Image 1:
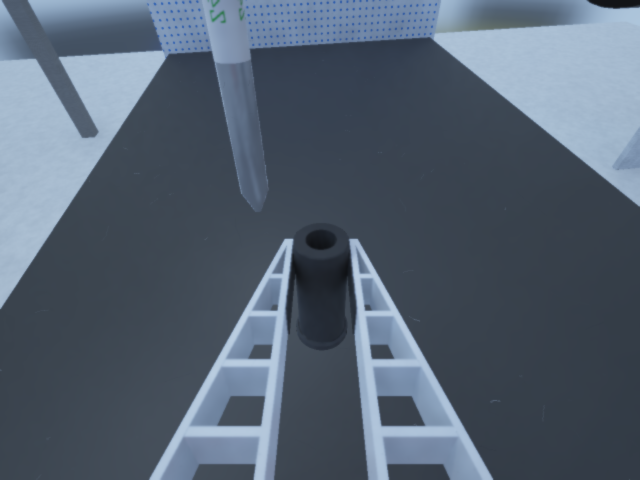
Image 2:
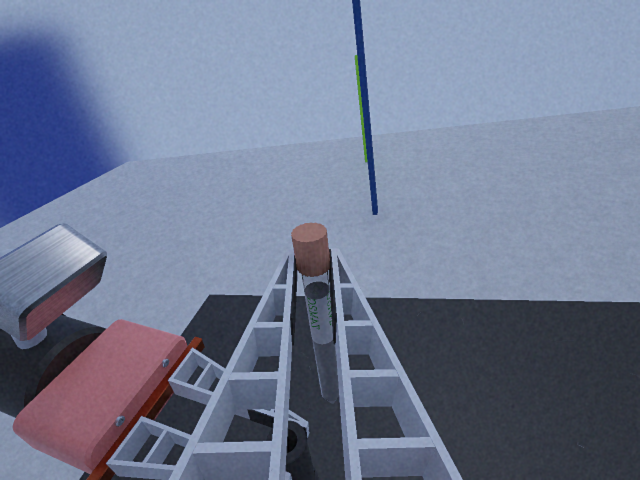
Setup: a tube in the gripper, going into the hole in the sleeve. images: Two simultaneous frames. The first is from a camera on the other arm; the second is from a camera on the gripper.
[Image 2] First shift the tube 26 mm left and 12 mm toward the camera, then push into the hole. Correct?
Yes. It's already straight, so go ahead.
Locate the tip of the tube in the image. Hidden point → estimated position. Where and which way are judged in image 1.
(258, 210)
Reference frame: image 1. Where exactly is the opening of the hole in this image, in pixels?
(321, 239)
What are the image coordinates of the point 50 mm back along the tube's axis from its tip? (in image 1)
(233, 65)
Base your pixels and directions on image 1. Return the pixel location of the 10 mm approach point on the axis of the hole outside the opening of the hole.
(320, 215)
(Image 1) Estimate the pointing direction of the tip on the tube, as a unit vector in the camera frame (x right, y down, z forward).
[0.01, 0.76, 0.65]
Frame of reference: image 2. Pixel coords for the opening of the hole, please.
(286, 440)
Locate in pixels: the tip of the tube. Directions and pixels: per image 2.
(332, 401)
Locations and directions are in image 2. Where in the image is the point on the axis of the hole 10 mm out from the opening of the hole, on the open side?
(282, 430)
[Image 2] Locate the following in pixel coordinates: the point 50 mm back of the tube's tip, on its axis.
(323, 337)
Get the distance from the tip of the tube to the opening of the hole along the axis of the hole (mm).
1 mm
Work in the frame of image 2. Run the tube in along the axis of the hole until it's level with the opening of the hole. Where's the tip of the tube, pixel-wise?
(332, 402)
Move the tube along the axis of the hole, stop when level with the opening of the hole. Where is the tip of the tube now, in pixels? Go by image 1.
(258, 212)
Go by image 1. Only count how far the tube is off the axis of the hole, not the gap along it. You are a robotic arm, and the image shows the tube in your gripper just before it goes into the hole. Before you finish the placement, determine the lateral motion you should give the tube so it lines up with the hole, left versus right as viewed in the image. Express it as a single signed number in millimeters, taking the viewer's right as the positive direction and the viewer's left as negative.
+22 mm
